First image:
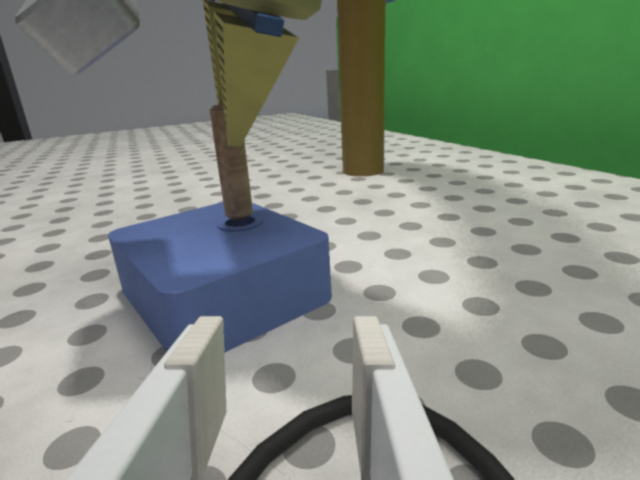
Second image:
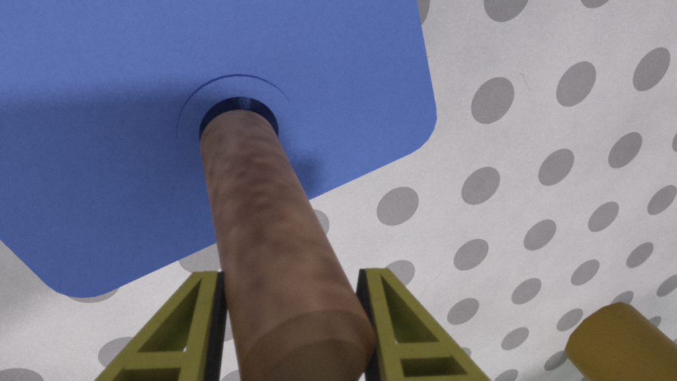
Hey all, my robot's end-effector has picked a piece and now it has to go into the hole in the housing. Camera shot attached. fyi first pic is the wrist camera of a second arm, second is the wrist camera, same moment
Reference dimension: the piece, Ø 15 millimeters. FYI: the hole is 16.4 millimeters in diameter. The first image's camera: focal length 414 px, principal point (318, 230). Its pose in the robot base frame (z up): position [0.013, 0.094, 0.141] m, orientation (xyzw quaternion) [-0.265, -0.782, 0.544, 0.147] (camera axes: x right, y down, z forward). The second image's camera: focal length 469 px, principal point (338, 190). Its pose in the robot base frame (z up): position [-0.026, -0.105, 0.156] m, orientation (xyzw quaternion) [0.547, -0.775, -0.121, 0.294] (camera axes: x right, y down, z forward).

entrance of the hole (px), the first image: (240, 221)
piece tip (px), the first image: (239, 216)
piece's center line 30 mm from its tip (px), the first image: (232, 160)
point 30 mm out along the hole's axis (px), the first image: (232, 166)
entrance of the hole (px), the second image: (239, 134)
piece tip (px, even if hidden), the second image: (237, 141)
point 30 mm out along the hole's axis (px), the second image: (269, 213)
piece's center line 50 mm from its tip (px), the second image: (298, 325)
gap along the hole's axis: 3.2 mm
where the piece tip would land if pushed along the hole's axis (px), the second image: (235, 134)
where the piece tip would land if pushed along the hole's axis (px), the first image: (240, 221)
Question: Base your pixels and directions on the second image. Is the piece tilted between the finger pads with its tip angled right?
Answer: no
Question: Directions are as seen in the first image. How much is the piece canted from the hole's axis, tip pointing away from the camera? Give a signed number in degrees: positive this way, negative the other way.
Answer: 0.6
